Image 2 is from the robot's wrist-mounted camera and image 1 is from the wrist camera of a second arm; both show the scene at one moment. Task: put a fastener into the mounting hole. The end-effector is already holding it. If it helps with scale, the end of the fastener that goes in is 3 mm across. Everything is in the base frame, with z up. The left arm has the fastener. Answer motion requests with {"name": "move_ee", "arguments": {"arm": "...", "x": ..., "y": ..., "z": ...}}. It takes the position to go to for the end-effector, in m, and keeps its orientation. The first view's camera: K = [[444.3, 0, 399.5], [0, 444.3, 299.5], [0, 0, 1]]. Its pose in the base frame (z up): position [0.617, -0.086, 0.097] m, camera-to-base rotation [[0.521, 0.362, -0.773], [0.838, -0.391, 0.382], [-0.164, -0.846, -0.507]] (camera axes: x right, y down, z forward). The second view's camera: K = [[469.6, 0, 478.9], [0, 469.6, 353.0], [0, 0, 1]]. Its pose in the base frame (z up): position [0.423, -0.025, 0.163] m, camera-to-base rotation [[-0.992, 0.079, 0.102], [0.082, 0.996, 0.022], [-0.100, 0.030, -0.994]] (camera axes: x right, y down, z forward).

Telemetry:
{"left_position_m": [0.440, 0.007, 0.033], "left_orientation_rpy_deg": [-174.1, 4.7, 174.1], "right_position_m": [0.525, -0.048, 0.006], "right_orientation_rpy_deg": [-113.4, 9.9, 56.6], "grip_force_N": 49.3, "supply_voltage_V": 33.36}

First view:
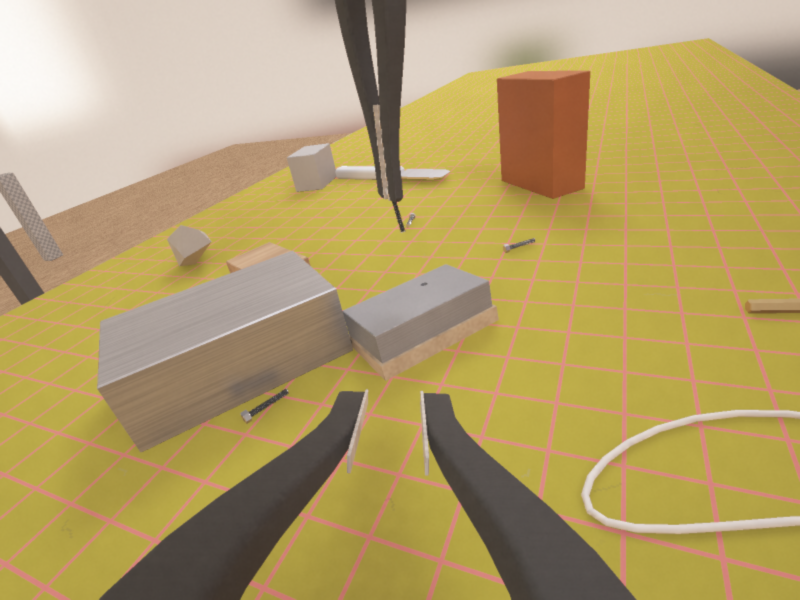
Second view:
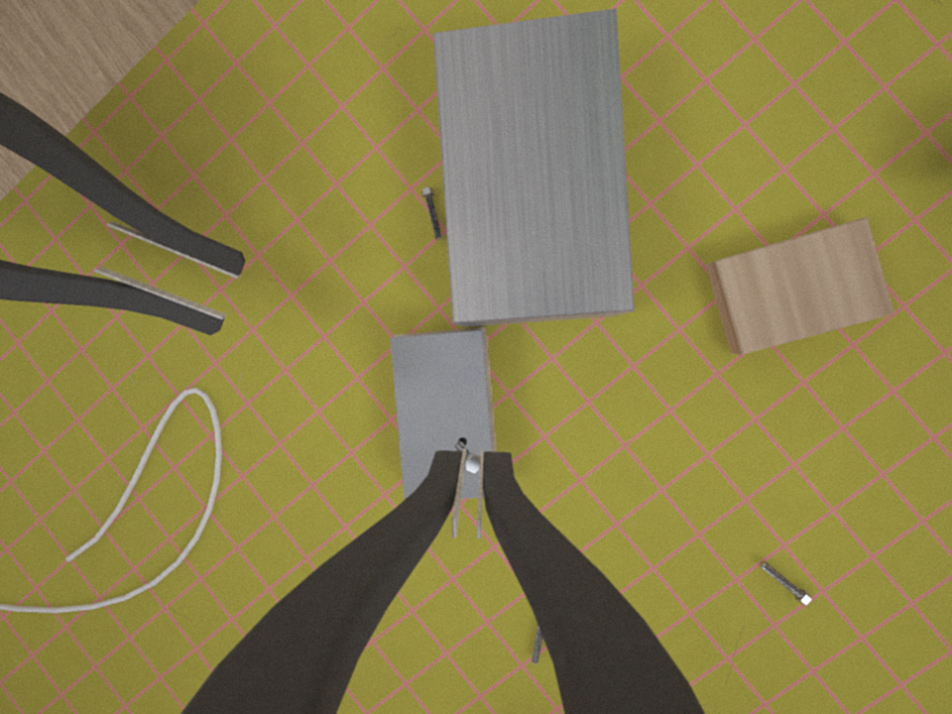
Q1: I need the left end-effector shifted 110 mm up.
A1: {"name": "move_ee", "arguments": {"arm": "left", "x": 0.440, "y": 0.007, "z": 0.143}}

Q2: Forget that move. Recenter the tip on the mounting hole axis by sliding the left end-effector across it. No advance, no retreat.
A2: {"name": "move_ee", "arguments": {"arm": "left", "x": 0.441, "y": 0.012, "z": 0.033}}
